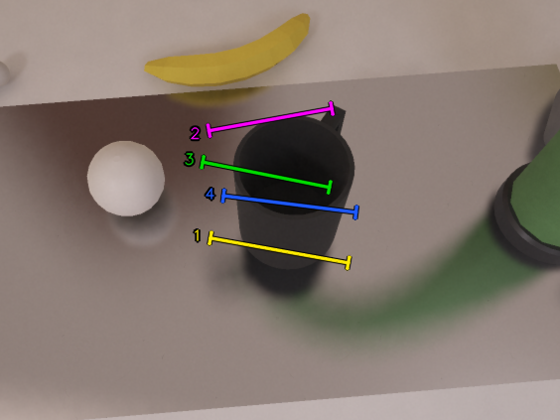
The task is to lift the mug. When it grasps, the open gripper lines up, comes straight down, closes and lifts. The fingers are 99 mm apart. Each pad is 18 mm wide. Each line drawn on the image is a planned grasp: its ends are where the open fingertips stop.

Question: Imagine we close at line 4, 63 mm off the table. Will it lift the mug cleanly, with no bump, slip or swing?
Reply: Yes.
